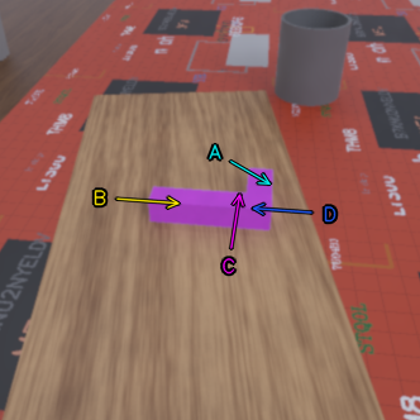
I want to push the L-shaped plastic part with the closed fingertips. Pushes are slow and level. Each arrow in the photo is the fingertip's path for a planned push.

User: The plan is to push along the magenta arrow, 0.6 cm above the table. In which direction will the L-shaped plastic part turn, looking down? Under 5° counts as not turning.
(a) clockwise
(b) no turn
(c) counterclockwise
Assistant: c
